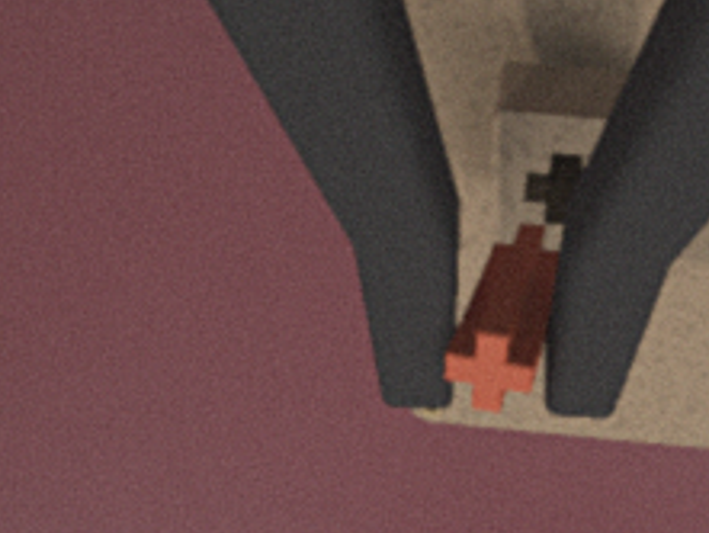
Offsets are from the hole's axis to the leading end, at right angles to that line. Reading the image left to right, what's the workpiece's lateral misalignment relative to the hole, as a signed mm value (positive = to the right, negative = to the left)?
-4.0 mm
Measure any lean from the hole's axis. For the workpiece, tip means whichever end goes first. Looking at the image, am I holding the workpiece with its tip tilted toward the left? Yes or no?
No
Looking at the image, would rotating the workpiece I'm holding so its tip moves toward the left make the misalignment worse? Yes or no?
No
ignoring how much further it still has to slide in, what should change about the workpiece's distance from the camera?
make it closer
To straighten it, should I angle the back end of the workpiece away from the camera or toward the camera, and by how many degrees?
Away from the camera, 10 degrees
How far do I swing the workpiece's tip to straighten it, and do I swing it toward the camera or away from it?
10°, toward the camera
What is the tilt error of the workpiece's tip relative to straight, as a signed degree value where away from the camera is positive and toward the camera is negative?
+10°
